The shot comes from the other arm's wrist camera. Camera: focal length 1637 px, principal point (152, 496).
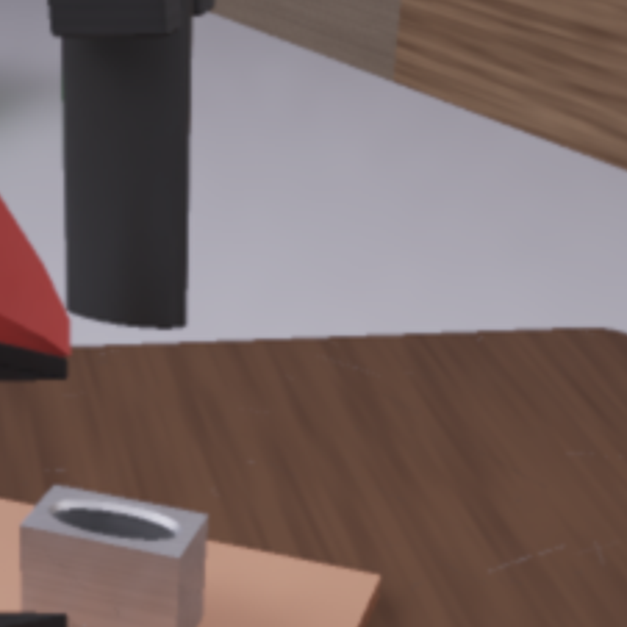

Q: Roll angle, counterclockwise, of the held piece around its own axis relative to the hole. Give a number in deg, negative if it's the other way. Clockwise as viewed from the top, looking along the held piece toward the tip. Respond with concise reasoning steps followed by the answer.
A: Across its tip, its midline runs from (68, 307) to (184, 326)
Matched to the hole, that would run from (67, 308) to (185, 325)
So it's rolled about 2° clockwise
Final answer: -2

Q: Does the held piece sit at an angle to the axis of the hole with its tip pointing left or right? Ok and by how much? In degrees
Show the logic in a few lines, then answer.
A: Tip at (125, 316)
30 mm back along its center line: (125, 132)
If it were straight, that would be at (129, 133)
The difference has a component of 3.8 px left
At about 6.59 px/mm, that's 3.8 / 6.59 = 0.6 mm
Its top leans asin(0.6 / 30) = 1° that way, so its tip points right
Final answer: 1° right

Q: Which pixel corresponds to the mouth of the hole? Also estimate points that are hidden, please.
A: (114, 519)

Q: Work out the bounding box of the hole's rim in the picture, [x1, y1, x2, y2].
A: [54, 503, 175, 537]

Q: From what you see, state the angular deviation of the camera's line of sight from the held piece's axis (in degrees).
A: 68

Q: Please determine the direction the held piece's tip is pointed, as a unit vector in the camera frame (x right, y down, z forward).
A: [-0.01, 0.88, 0.48]

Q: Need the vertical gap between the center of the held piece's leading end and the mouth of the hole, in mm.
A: 37.8

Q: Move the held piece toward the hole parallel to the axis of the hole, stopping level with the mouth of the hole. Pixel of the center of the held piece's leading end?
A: (122, 521)

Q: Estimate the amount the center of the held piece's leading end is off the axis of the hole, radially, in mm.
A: 1.4
